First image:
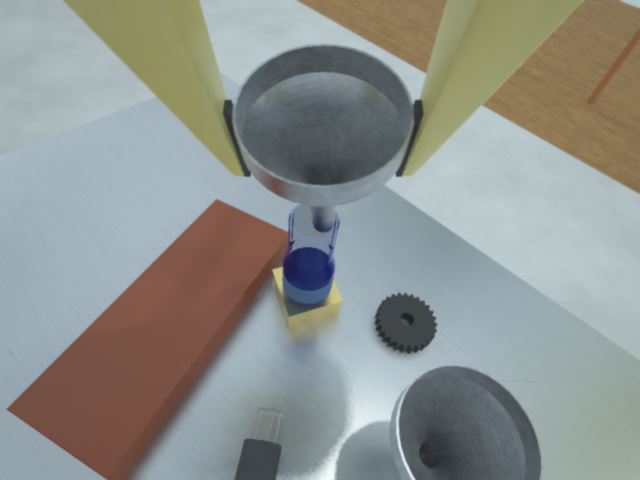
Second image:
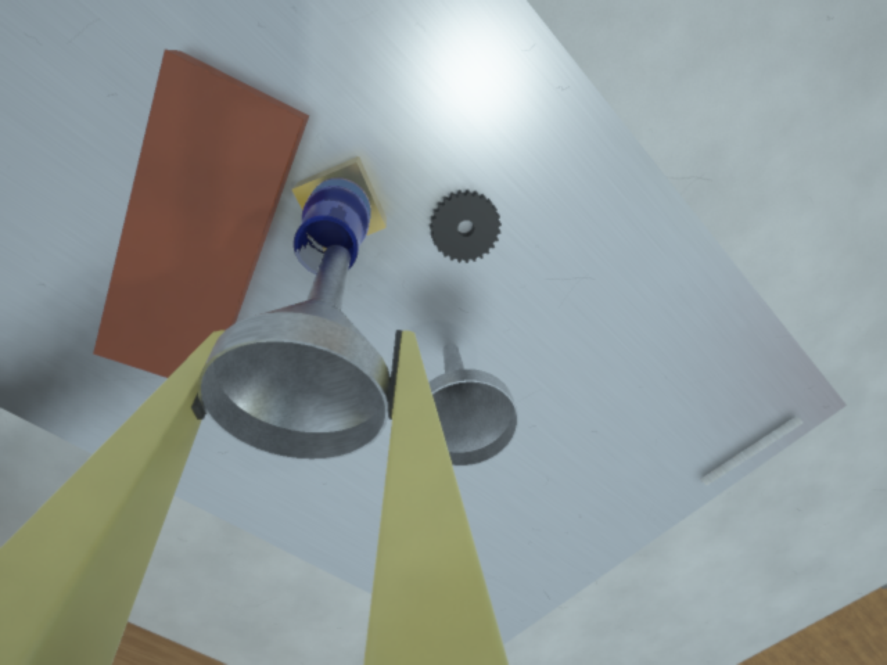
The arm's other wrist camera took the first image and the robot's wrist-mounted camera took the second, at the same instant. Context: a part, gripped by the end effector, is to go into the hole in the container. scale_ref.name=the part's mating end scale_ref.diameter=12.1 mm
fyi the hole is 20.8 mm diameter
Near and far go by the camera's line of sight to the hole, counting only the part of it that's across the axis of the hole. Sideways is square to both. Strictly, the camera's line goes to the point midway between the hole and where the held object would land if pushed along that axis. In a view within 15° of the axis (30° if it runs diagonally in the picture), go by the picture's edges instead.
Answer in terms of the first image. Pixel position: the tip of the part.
(323, 223)
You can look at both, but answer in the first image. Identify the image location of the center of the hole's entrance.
(314, 219)
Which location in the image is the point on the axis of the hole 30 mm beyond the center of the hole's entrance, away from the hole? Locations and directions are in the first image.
(319, 171)
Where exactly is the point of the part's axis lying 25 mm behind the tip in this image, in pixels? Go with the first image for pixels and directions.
(323, 196)
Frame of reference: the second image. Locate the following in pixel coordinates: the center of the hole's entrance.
(326, 247)
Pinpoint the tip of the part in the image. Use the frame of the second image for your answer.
(337, 256)
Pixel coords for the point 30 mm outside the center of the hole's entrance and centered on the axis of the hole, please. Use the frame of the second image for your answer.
(315, 276)
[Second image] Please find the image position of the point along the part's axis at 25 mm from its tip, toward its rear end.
(325, 297)
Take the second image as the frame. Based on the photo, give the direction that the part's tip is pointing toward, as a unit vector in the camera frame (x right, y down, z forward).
[0.00, -0.68, 0.73]
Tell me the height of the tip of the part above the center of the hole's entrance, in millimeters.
1.4 mm
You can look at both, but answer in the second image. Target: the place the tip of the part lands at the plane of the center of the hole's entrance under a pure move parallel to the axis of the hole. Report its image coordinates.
(337, 255)
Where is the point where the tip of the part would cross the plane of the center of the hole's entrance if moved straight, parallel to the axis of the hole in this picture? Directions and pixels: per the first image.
(322, 225)
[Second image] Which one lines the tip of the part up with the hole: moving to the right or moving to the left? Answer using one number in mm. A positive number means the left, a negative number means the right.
4.9
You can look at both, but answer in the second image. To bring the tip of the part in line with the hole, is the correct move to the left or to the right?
Left
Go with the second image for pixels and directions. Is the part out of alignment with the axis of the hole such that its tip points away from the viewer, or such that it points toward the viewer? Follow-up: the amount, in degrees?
Toward, 16°
